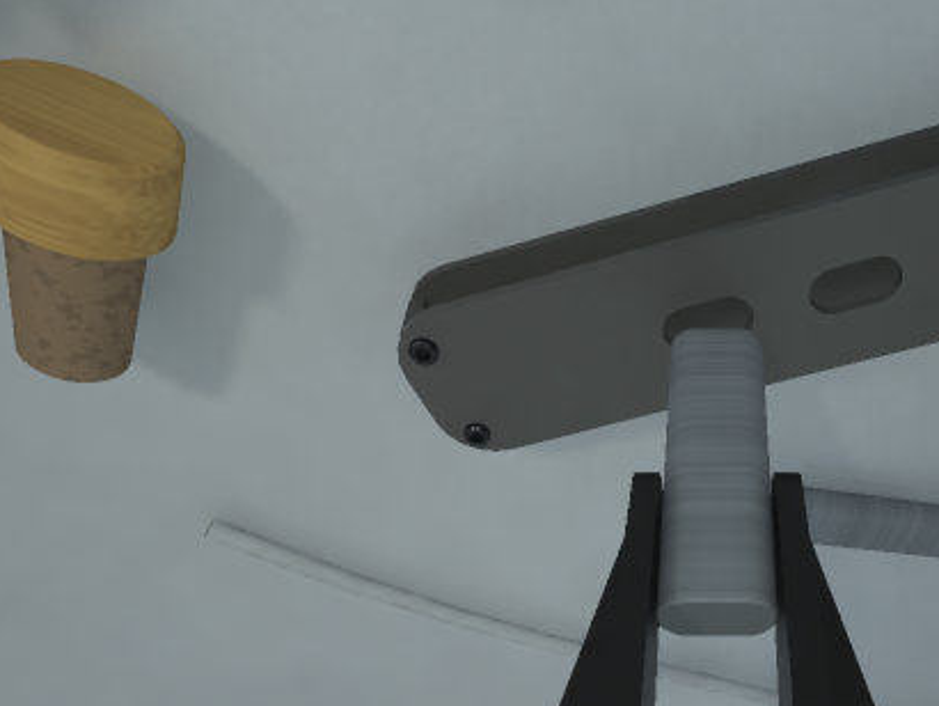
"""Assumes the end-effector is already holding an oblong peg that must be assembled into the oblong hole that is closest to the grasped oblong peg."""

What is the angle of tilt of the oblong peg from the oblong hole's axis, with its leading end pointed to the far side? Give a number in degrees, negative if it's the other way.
-1

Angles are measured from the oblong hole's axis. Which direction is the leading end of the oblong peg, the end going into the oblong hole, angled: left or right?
right

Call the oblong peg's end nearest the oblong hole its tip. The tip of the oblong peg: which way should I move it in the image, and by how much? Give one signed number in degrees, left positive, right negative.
6°

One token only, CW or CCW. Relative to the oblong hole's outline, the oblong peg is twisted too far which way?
CW

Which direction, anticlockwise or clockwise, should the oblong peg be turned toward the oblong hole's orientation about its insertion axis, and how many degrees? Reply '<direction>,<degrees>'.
anticlockwise,13

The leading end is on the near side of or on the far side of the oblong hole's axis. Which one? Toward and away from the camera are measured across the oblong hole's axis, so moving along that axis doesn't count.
far side

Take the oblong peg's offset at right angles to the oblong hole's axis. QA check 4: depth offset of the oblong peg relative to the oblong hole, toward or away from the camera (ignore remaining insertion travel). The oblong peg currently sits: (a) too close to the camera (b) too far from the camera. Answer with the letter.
b
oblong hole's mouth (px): [708, 324]
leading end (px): [717, 347]
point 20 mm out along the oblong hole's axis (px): [720, 405]
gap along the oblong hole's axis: 2.7 mm
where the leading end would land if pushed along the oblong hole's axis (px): [715, 338]
